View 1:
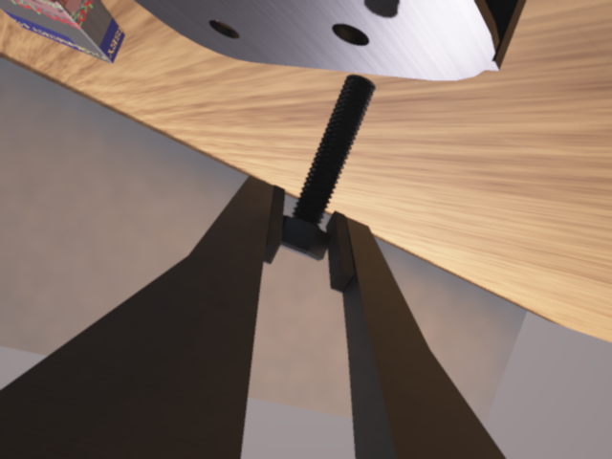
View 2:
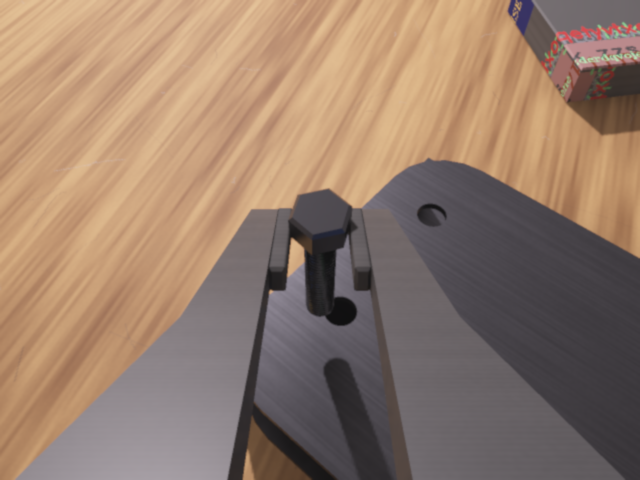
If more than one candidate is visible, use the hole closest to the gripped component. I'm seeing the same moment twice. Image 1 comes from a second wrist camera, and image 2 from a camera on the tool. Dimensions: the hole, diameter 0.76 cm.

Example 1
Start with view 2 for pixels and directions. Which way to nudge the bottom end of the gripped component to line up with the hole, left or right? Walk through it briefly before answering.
Tip at [319, 304], hole at [340, 311]
Gap along the axis ≈ 8.3 mm
Pushed straight in, it lands at [319, 322]
Its miss has a component of 20.3 px left
Scale that way ≈ 4.46 px/mm
Offset = 20.3 / 4.46 = 4.6 mm
=> right

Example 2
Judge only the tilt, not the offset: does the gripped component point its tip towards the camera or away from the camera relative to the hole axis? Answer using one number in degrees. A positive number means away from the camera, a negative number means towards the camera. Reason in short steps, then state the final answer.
If it were straight, the gripped component would be seen about 29° from end-on
It's seen about 27° from end-on
Its rear end leans 29 - 27 = 2° towards the camera, so its tip points away from the camera
=> +2

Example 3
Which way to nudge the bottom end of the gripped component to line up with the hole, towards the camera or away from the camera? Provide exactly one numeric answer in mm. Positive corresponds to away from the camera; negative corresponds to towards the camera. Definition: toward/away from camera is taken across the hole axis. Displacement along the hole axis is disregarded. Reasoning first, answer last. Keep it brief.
View 2: tip at [319, 304], hole at [340, 311]
View 1: tip at [361, 82], hole at [350, 35]
Let g be the gap along the axis, d the offset away from view 2's camera, and s the offset to the right in view 2
s ≈ -4.6 mm
In view 2 it looks 1.0 mm out along the axis: 0.48 g + 0.88 d + 0.03 s = 1.0
In view 1 it looks 6.6 mm out along the axis: 0.92 g + 0.4 d - 0.07 s = 6.6
Solving: g = 8.2 mm, d = -3.2 mm
=> +3.2

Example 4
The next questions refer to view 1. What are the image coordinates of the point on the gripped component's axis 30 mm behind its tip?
[300, 234]

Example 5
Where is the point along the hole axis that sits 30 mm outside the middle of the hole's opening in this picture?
[290, 183]

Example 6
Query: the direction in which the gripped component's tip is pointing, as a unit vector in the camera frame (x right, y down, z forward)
[0.37, -0.92, 0.10]

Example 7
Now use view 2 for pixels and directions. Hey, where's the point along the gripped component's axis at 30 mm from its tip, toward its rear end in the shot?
[320, 222]

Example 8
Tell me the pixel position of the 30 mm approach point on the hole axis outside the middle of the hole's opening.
[345, 231]

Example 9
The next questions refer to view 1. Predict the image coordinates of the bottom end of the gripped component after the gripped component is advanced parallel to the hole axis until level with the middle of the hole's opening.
[377, 40]
